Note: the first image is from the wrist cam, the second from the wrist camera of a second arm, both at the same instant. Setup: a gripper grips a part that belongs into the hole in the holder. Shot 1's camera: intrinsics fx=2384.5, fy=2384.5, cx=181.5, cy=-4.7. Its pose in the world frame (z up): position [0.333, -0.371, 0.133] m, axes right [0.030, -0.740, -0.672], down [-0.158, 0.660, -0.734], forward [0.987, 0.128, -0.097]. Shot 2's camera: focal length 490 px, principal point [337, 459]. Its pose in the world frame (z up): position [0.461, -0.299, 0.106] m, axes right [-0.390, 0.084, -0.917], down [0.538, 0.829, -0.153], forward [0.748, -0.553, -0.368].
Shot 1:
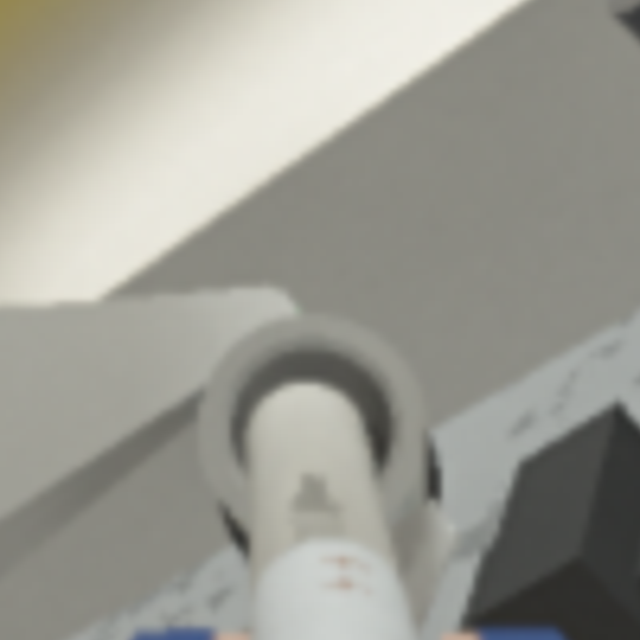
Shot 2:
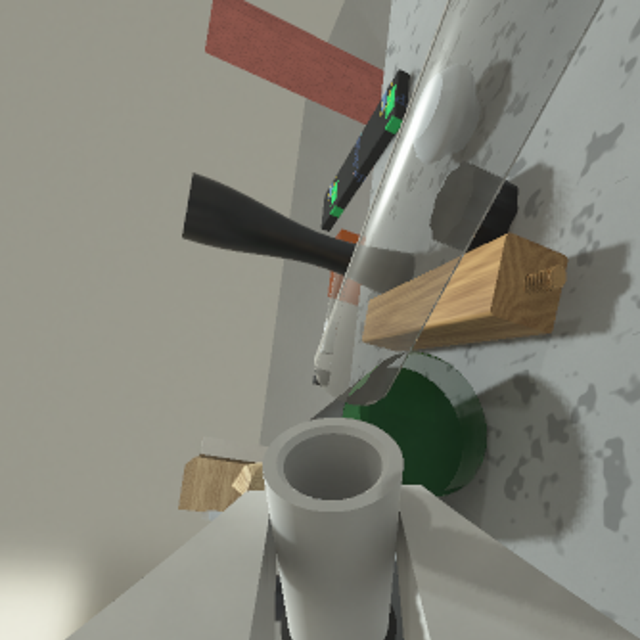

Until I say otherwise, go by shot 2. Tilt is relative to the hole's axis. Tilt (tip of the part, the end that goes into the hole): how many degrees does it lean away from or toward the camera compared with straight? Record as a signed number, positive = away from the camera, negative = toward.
8.5°
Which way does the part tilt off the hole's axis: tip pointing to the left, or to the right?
left
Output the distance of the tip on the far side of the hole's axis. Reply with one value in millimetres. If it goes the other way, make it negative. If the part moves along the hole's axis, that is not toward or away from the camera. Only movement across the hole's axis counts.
-1.3
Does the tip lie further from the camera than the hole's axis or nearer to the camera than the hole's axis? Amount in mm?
nearer, 1.3 mm
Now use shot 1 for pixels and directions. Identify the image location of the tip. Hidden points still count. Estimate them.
[305, 439]
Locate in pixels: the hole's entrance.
[311, 428]
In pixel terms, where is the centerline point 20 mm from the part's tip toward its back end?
[316, 516]
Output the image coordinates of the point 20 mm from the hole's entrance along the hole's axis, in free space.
[298, 389]
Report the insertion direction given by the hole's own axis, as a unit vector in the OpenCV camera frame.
[0.09, 0.30, 0.95]
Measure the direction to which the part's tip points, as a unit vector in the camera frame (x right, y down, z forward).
[0.02, -0.05, 1.00]
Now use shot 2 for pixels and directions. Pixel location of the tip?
[349, 379]
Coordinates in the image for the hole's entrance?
[332, 459]
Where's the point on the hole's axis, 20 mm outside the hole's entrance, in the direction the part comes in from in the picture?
[327, 306]
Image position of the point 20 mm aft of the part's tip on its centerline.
[437, 187]
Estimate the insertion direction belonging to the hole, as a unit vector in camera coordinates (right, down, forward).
[0.02, 0.75, 0.67]
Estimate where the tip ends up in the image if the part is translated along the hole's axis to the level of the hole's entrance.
[350, 466]
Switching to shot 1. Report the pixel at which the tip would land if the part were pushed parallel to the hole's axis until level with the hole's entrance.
[313, 460]
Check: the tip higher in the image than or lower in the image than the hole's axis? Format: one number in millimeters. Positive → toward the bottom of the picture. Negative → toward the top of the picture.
+2.5
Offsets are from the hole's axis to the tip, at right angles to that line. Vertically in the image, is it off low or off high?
Low
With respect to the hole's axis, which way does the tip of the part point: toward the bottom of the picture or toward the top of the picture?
up
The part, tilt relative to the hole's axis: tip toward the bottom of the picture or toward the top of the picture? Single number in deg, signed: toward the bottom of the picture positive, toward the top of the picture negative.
-20.8
